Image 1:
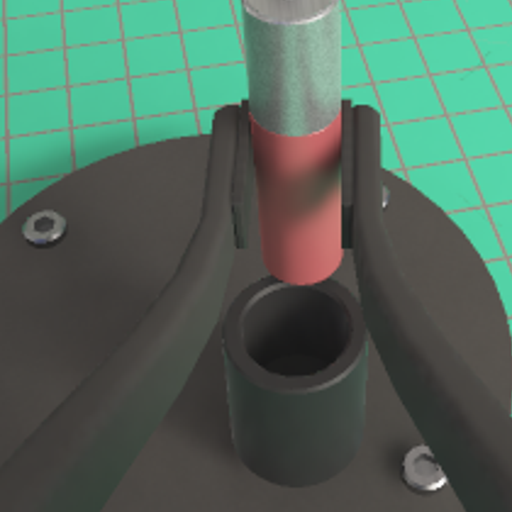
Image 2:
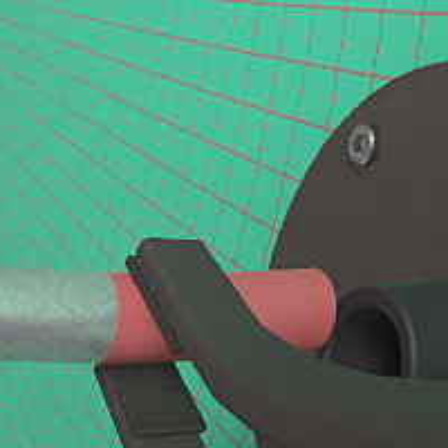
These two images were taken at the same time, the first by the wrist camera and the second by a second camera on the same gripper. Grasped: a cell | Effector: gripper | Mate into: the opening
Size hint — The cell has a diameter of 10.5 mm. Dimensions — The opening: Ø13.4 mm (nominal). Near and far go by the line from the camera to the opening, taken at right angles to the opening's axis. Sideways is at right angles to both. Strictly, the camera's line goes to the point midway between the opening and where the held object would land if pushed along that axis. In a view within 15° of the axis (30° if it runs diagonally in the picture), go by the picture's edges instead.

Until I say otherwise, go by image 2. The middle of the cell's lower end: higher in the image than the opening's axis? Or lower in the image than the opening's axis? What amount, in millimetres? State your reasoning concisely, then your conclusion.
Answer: Leading end at [313, 309], opening at [360, 363]
Gap along the axis ≈ 1.0 mm
Pushed straight in, it lands at [319, 309]
Its miss has a component of 58.7 px toward the top of the picture
Scale that way ≈ 8.22 px/mm
Offset = 58.7 / 8.22 = 7.1 mm
=> Higher, 7.1 mm
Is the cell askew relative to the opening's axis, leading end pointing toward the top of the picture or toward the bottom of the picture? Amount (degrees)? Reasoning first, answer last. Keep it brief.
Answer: Leading end at [313, 309]
30 mm back along its center line: [76, 317]
If it were straight, that would be at [78, 312]
The difference has a component of 4.4 px toward the bottom of the picture
At about 8.89 px/mm, that's 4.4 / 8.89 = 0.5 mm
Its tail end leans asin(0.5 / 30) = 1° that way, so its leading end points toward the top of the picture
=> Up, 1°
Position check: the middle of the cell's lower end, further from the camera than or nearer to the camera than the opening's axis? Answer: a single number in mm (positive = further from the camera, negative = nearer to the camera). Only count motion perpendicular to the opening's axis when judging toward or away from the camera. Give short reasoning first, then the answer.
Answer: Image 2: leading end at [313, 309], opening at [360, 363]
Image 1: leading end at [302, 253], opening at [295, 327]
Let g be the gap along the axis, d the offset away from image 2's camera, and s the offset downward in image 2
s ≈ -7.1 mm
In image 2 it looks 5.6 mm out along the axis: 0.78 g + 0.62 d + 0.03 s = 5.6
In image 1 it looks 1.1 mm across the axis (right is positive): -0.58 d - 0.82 s = 1.1
Solving: g = 1.0 mm, d = 8.1 mm
=> 8.1
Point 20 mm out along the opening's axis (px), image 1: [292, 223]
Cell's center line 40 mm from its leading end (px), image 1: [291, 19]
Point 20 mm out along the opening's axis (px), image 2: [202, 377]
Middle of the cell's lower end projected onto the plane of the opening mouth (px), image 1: [302, 258]
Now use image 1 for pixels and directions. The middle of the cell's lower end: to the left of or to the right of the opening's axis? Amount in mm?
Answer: Right, 1.1 mm
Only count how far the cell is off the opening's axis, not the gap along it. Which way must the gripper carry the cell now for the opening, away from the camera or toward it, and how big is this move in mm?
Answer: Toward the camera, 10.7 mm.
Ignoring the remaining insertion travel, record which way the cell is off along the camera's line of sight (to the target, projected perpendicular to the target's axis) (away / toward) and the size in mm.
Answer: Away, 10.7 mm
